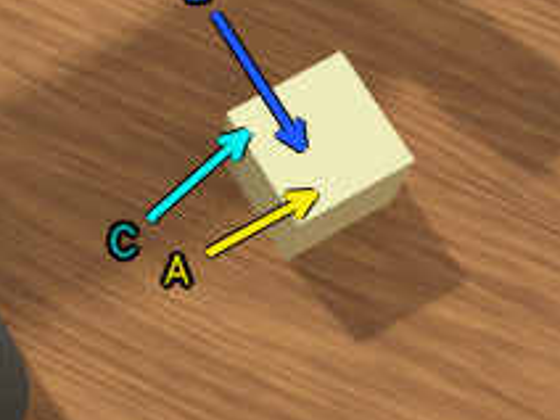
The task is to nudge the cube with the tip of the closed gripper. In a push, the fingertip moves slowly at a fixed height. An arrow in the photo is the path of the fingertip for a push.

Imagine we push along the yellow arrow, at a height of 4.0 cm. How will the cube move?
It slides, and turns counterclockwise by about 20° (seen from above).
